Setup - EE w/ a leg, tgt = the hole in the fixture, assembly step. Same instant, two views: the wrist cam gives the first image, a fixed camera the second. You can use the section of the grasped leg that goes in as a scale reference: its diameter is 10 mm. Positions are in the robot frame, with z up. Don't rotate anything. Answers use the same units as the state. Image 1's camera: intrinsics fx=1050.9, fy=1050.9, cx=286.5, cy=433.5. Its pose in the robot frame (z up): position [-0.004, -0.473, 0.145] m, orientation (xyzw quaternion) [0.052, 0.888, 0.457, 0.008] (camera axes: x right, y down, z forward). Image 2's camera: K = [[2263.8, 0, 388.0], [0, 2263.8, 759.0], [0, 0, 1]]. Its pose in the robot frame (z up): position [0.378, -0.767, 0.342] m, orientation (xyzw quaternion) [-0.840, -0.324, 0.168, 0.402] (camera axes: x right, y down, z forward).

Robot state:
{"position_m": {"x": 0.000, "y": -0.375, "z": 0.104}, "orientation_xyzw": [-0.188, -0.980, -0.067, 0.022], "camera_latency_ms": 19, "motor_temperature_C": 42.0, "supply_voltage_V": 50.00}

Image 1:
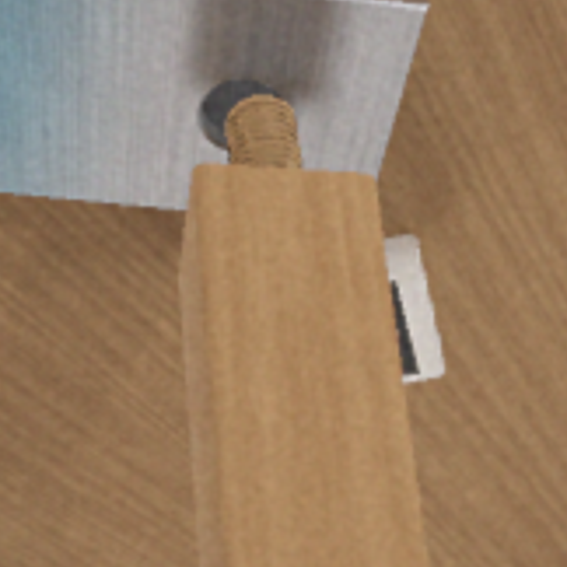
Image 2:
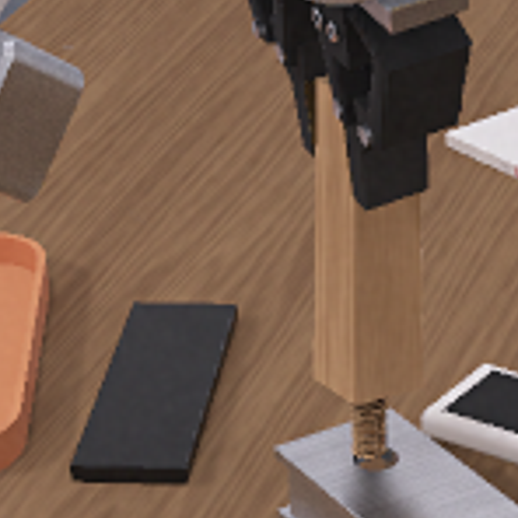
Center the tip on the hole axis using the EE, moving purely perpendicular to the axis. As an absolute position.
{"x": 0.003, "y": -0.375, "z": 0.104}
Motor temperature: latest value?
42.0 C
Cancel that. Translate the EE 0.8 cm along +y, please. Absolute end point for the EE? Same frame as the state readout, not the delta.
{"x": 0.000, "y": -0.367, "z": 0.104}
